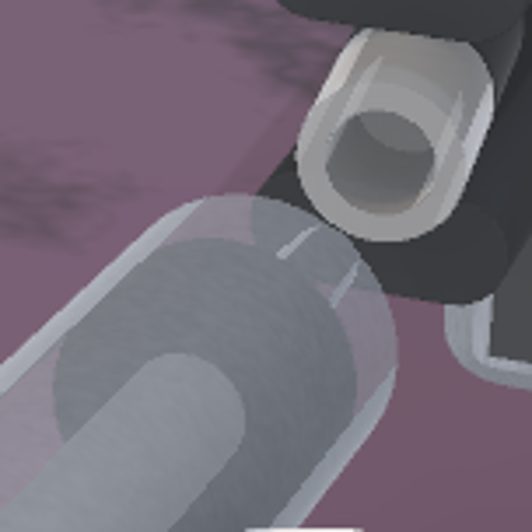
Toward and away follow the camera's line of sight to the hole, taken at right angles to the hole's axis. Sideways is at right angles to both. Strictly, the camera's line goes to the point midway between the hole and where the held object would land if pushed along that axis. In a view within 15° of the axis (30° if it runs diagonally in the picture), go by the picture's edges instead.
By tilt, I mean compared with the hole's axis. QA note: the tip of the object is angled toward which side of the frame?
Right

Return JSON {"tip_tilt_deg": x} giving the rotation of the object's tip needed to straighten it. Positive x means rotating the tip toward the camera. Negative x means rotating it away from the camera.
{"tip_tilt_deg": 3}

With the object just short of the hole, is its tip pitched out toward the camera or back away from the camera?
Back away from the camera

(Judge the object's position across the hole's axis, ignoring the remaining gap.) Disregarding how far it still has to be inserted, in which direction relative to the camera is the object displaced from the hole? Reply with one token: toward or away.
toward
